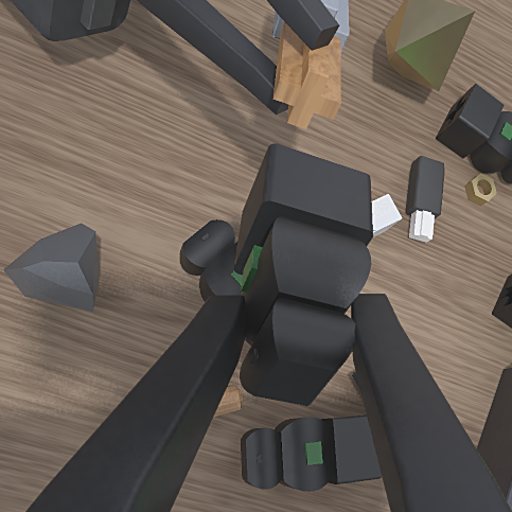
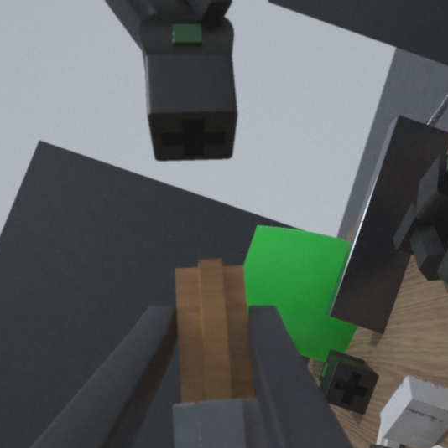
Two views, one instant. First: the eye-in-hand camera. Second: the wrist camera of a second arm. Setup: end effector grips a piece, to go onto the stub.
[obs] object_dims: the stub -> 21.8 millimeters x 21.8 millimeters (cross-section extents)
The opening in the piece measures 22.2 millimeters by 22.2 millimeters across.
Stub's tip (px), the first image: (307, 101)
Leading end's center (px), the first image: (304, 195)
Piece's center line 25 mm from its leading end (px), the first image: (301, 262)
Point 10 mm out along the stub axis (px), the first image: (306, 119)
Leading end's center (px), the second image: (193, 138)
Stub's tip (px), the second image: (209, 270)
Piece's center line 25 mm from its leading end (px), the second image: (189, 77)
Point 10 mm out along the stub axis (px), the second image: (207, 241)
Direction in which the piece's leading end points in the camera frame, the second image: [0.09, 0.97, -0.23]
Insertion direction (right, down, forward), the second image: [0.08, 0.97, -0.23]
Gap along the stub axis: 48.4 mm
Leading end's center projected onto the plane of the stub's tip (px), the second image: (202, 270)
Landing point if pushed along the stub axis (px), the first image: (309, 95)
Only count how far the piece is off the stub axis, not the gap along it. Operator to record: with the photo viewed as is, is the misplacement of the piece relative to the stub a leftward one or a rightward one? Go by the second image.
Leftward
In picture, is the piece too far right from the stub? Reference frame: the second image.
No
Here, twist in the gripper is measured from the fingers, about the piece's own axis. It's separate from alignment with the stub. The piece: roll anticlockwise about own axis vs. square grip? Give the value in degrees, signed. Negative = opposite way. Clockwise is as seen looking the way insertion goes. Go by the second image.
-23
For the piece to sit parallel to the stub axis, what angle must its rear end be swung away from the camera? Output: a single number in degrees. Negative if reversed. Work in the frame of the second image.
0
